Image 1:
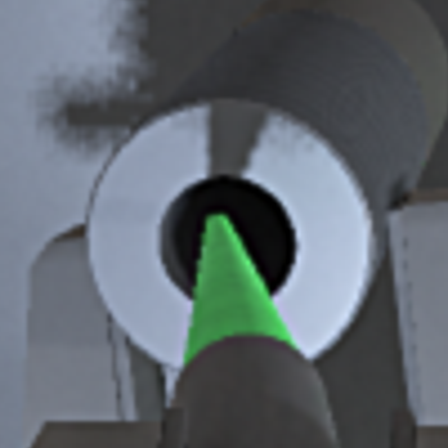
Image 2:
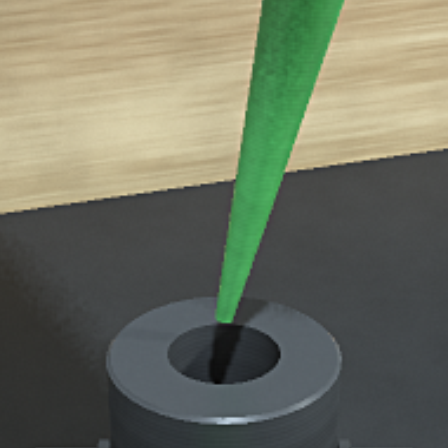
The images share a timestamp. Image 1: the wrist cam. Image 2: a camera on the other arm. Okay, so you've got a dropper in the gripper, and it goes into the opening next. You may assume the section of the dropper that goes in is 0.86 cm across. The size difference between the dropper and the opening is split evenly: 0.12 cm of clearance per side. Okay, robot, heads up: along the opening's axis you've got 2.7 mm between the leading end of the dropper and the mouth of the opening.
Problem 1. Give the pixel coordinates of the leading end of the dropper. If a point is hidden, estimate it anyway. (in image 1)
(217,225)
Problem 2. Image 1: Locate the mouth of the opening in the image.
(227,244)
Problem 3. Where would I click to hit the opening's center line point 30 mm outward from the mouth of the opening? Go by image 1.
(153,349)
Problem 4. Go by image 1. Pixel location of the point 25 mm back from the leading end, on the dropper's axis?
(232,314)
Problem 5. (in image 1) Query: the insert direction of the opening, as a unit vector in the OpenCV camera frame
[0.11, -0.25, 0.96]
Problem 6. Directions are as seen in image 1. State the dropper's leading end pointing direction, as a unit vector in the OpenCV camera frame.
[-0.10, -0.26, 0.96]
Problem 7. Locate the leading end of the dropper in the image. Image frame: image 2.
(223,318)
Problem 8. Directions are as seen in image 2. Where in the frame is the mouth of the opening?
(223,353)
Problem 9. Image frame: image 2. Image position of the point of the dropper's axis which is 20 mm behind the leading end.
(269,134)
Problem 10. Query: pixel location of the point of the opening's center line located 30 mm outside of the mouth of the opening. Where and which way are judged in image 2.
(223,56)
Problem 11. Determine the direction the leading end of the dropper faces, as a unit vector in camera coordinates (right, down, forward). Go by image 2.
[-0.21, 0.80, 0.57]
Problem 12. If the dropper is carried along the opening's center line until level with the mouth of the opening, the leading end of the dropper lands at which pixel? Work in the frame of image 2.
(223,341)
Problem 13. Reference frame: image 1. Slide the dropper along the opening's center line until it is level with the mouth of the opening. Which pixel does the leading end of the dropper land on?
(223,217)
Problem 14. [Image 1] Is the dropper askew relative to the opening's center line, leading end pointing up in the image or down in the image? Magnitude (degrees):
1° up
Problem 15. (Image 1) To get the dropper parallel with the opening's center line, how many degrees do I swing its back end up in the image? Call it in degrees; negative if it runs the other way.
1
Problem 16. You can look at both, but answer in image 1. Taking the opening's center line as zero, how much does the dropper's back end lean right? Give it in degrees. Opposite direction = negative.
12
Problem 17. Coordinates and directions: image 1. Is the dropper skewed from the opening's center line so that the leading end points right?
No
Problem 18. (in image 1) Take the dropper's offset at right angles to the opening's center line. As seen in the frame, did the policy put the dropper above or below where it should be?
Above
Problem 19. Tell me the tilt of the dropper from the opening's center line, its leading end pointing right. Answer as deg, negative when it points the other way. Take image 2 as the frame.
-12
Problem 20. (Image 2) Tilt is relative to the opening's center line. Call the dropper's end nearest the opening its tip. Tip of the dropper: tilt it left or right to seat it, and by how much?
Right by 12°
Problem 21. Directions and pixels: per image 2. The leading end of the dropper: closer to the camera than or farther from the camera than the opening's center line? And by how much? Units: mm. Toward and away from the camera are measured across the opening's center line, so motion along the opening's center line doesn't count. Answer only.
2.2 mm farther
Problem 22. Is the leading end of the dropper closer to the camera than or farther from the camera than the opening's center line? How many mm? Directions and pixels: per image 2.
2.2 mm farther
